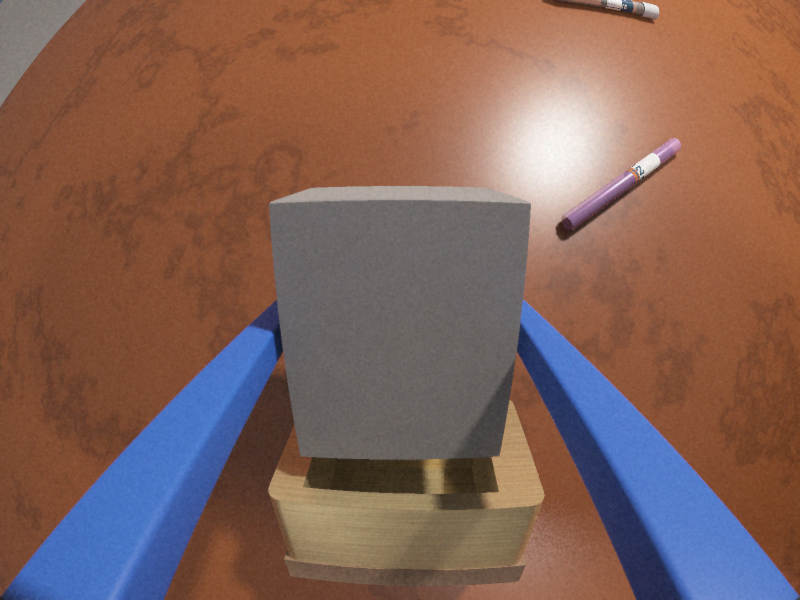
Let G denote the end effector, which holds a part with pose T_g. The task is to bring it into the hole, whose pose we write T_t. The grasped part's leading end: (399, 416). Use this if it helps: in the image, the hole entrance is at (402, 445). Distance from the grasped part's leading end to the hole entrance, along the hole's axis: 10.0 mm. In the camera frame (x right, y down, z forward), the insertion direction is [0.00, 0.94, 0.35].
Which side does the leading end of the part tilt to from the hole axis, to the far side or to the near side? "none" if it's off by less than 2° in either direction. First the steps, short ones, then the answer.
If it were straight, the part would be seen about 53° from end-on
It's seen about 53° from end-on
Its rear end leans 53 - 53 = 0°
Answer: none
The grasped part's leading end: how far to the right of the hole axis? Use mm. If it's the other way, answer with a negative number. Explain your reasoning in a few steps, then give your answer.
Leading end at (399, 416), hole at (402, 445)
Gap along the axis ≈ 10.0 mm
Pushed straight in, it lands at (399, 441)
Its miss has a component of 2.6 px left
Scale that way ≈ 3.22 px/mm
Offset = 2.6 / 3.22 = 0.8 mm
Answer: -0.8
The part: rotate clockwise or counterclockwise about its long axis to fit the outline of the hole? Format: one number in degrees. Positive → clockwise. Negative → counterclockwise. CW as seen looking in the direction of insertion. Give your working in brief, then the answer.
Across its leading end, its midline runs from (313, 414) to (486, 414)
Matched to the hole, that would run from (314, 412) to (486, 416)
So it's rolled about 2° counterclockwise
Answer: +2
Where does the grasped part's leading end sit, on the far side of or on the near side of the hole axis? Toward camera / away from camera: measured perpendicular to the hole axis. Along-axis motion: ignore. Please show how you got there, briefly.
Leading end at (399, 416), hole at (402, 445)
Gap along the axis ≈ 10.0 mm
Pushed straight in, it lands at (399, 441)
Its miss has a component of 4.4 px to the far side
Scale that way ≈ 2.07 px/mm
Offset = 4.4 / 2.07 = 2.1 mm
Answer: Far side
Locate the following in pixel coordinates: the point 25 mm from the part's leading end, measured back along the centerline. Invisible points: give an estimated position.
(399, 341)
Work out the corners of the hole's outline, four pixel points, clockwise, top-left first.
(328, 405), (480, 408), (499, 492), (302, 487)
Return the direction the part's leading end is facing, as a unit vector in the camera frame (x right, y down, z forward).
[0.00, 0.94, 0.34]
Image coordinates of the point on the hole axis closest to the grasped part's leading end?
(402, 420)
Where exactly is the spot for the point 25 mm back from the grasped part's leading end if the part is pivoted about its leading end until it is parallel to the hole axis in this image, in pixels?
(399, 342)
